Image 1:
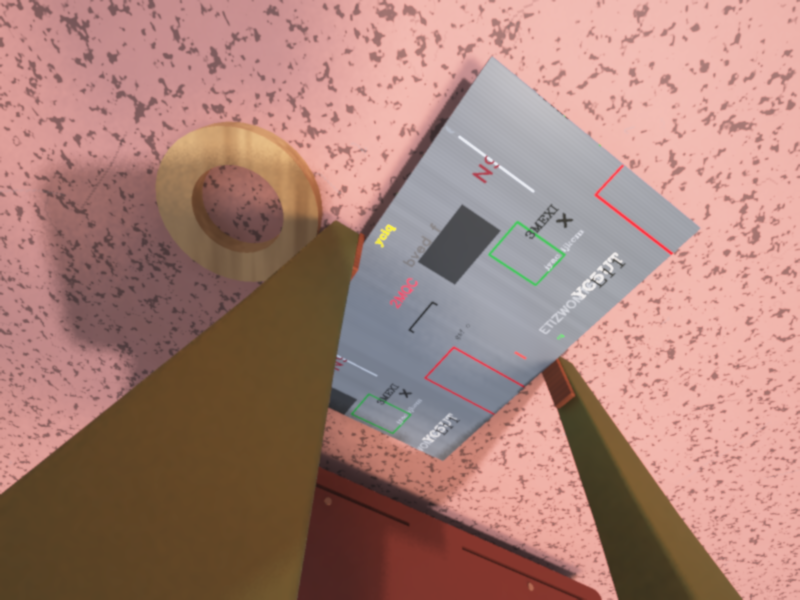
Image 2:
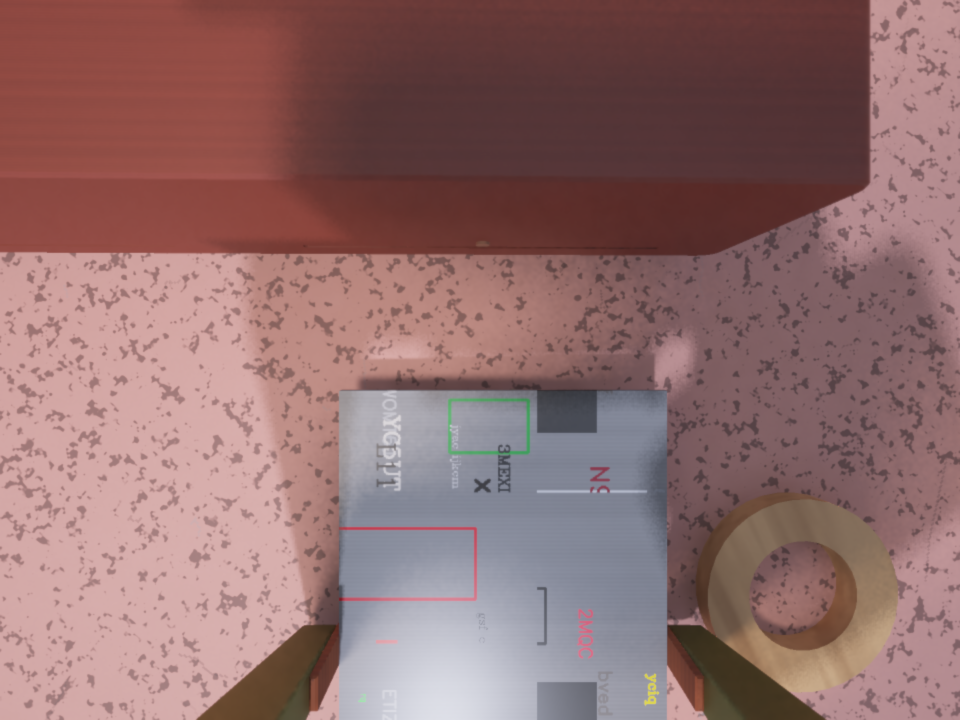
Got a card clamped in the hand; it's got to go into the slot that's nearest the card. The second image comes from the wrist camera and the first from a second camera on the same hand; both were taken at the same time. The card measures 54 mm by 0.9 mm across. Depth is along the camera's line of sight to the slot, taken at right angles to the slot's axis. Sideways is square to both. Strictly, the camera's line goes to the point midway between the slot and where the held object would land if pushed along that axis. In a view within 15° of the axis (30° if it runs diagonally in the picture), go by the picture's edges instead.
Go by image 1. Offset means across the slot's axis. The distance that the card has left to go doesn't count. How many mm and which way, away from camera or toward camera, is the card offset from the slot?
3.9 mm away from the camera.

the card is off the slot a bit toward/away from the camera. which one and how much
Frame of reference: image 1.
away, 3.9 mm

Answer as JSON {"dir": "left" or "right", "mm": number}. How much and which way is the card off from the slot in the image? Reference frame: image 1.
{"dir": "left", "mm": 6.1}
